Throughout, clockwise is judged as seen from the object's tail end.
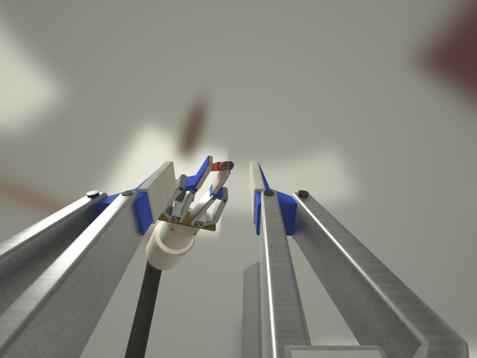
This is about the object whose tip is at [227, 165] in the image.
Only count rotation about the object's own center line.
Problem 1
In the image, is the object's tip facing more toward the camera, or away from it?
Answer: Toward
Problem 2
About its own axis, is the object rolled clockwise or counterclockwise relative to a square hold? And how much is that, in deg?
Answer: Clockwise, 20°
